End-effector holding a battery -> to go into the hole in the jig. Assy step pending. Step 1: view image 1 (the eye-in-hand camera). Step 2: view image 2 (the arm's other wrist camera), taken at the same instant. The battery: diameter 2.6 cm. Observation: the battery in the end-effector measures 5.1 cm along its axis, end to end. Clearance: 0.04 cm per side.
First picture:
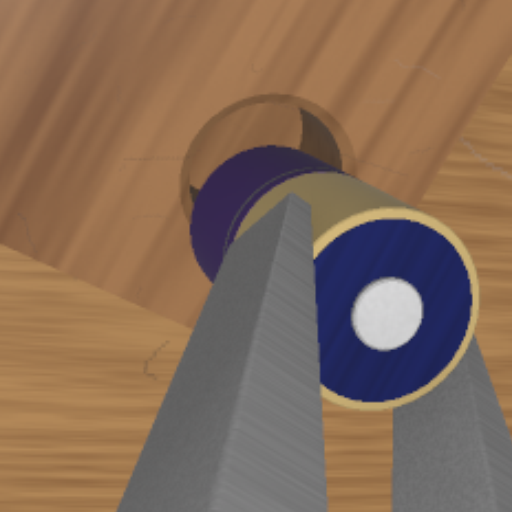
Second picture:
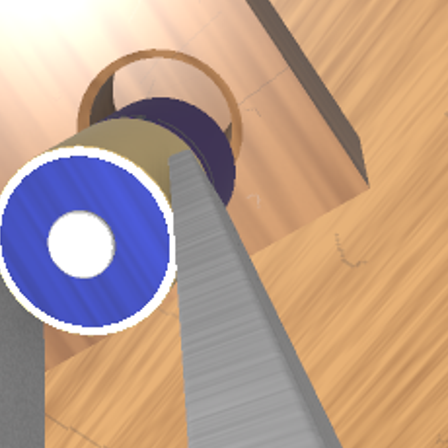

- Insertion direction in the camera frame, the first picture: [-0.27, -0.38, 0.89]
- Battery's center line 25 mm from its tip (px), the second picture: (128, 201)
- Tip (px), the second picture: (162, 170)

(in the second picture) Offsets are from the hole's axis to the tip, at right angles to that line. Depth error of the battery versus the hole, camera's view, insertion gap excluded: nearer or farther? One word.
farther

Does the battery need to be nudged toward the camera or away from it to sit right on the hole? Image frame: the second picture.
Toward it
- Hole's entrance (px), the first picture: (269, 181)
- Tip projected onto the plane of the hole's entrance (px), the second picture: (168, 151)
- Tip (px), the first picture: (268, 224)
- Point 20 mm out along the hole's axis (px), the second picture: (144, 164)

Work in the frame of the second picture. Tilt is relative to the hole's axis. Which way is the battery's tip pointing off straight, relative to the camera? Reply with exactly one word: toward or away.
away

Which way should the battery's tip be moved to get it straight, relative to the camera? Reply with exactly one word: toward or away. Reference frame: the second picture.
toward
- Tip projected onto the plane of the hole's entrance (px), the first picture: (253, 201)
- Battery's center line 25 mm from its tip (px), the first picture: (318, 262)
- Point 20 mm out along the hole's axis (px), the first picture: (298, 222)

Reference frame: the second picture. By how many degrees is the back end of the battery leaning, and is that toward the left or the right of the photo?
8°, toward the left.

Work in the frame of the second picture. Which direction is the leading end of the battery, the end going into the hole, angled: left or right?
right
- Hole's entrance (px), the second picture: (158, 131)
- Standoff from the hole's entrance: 11.1 mm

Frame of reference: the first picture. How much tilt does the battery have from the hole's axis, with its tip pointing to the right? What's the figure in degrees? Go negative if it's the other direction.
-4

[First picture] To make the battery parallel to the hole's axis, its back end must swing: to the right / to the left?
Left

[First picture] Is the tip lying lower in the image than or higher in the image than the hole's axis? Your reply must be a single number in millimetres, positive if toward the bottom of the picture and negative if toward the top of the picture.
3.3

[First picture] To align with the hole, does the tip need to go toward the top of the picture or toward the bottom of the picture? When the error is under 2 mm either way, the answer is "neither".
Up
